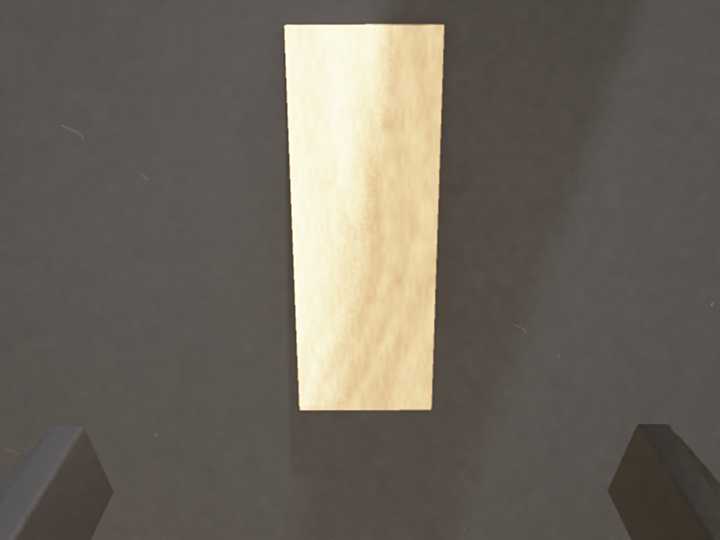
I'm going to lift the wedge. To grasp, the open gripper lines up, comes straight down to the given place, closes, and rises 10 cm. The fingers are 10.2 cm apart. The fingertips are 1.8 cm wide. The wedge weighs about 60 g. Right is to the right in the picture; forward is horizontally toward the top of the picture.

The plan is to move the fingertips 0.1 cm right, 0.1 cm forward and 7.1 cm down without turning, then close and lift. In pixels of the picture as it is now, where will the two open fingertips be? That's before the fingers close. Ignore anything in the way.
(206, 269) and (521, 268)

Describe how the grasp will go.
It's held firmly, and lifts cleanly.

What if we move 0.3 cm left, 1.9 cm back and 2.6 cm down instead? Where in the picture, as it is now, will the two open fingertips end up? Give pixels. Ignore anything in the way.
(155, 419) and (540, 419)
